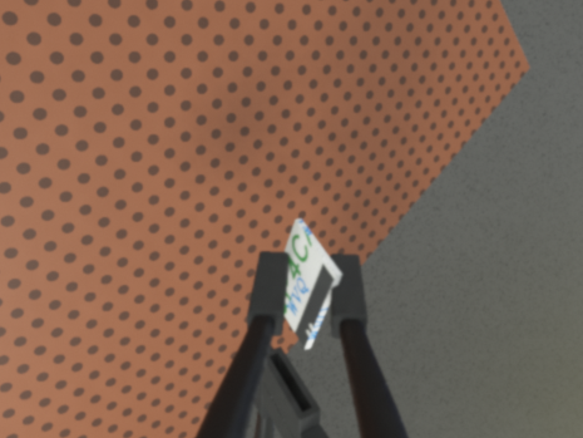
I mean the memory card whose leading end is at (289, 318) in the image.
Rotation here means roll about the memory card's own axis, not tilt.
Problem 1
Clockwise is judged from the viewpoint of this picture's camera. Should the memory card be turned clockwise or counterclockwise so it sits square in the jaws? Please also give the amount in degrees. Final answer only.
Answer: Clockwise, 32 deg
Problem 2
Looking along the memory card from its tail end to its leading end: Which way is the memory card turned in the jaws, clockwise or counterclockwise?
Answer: Counterclockwise
